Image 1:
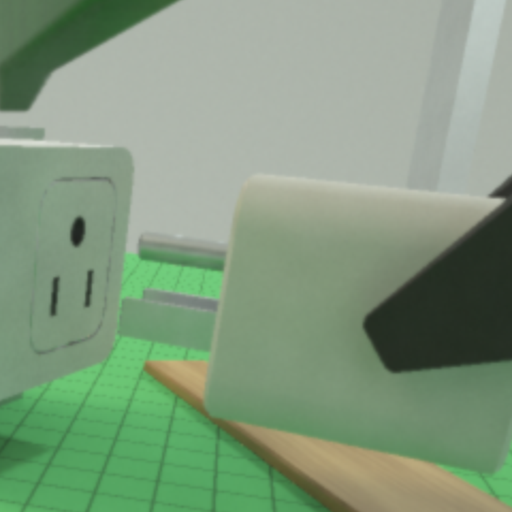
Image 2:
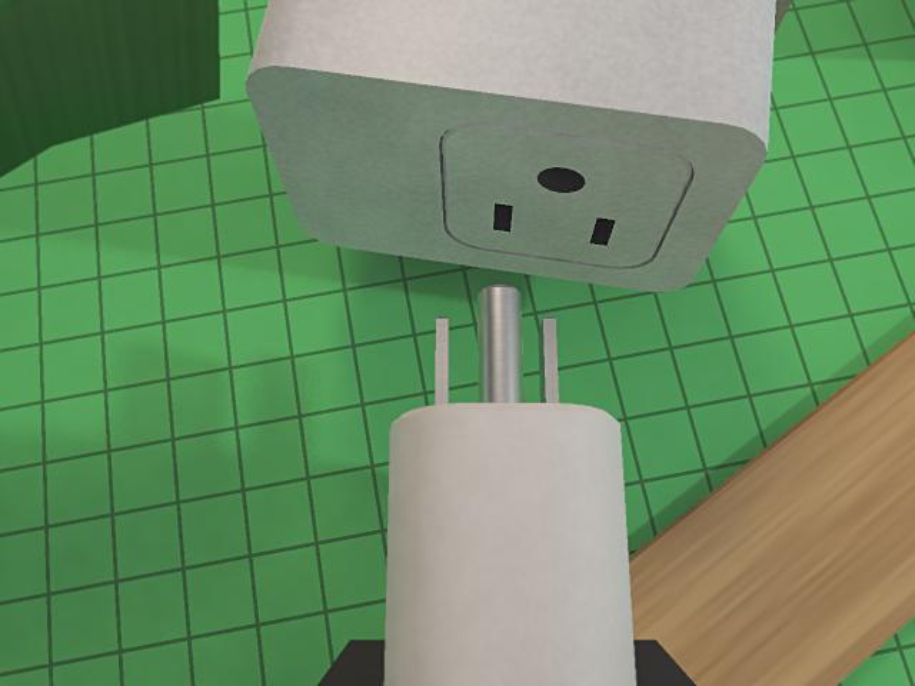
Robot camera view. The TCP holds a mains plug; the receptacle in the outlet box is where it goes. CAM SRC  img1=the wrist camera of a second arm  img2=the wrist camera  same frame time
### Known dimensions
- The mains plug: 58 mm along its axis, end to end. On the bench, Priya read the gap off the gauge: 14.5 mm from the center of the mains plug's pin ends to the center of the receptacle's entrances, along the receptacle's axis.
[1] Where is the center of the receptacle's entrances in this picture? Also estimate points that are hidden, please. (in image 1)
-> (74, 264)
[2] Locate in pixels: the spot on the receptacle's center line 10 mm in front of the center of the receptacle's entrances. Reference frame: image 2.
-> (545, 280)
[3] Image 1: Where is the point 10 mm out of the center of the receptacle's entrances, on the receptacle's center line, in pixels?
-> (125, 272)
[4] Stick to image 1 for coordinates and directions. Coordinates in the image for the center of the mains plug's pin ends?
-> (135, 280)
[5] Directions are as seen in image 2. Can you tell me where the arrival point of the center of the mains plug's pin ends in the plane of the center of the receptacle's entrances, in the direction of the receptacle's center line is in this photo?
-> (514, 200)
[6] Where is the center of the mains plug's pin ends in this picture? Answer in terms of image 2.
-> (496, 309)
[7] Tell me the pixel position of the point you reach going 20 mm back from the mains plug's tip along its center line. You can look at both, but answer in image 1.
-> (257, 299)
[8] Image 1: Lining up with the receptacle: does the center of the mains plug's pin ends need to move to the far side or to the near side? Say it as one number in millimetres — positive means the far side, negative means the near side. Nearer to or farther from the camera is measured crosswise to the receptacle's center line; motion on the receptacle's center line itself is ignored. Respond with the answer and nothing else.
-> 5.0
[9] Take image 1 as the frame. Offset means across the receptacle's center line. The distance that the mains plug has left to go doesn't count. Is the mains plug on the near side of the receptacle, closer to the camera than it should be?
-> Yes
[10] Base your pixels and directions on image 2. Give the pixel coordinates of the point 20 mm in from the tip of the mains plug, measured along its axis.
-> (499, 481)
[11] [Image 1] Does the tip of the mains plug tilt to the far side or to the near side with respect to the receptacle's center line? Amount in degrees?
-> 10° to the near side
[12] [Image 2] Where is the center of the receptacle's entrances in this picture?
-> (556, 205)
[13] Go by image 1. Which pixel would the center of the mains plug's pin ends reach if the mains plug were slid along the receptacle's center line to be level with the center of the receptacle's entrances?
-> (60, 268)
